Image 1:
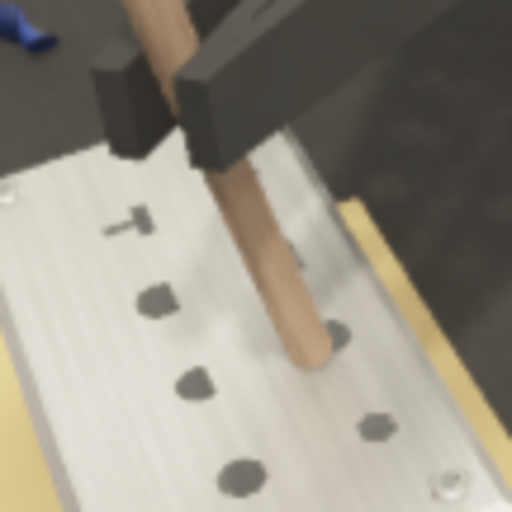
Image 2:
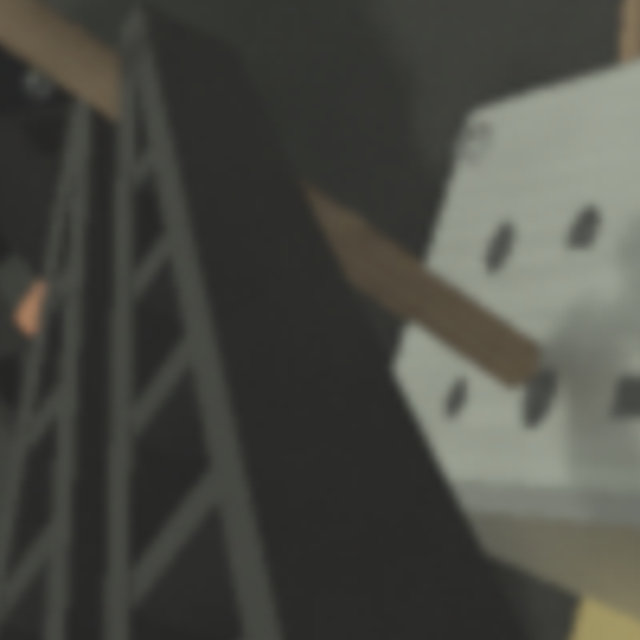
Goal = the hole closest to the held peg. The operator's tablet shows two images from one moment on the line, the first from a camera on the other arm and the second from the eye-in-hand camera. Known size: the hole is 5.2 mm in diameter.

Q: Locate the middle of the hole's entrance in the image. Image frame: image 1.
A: [326, 337]
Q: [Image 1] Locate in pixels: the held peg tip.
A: [313, 354]
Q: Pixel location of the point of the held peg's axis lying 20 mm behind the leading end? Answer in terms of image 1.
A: [249, 218]
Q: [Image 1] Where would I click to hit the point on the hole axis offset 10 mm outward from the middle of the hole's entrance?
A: [312, 263]
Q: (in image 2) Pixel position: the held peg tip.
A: [527, 369]
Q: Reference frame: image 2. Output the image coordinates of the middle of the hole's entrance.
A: [538, 397]
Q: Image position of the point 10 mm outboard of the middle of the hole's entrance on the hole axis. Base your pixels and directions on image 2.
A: [429, 346]
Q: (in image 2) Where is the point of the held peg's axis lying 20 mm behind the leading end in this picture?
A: [325, 230]
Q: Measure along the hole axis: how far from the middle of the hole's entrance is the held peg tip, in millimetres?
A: 0.4 mm
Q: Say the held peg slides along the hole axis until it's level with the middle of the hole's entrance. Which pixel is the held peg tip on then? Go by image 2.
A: [532, 371]
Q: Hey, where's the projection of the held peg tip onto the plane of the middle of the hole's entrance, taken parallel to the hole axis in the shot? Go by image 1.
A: [313, 357]
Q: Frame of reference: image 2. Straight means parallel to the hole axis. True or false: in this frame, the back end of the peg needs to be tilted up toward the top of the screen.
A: False
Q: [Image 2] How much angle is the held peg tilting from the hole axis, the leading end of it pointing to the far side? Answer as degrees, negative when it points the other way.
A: -4
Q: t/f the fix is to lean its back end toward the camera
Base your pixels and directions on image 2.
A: true
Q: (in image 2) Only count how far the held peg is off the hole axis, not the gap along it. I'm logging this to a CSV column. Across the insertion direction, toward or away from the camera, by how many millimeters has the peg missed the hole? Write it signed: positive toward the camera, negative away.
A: -2.6
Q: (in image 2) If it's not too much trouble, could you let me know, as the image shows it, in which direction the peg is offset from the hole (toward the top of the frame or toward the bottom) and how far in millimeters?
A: Toward the top of the frame, 1.7 mm
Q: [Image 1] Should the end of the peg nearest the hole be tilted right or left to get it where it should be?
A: left
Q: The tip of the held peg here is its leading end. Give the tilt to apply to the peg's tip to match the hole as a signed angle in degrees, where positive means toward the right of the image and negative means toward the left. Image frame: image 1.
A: -9°
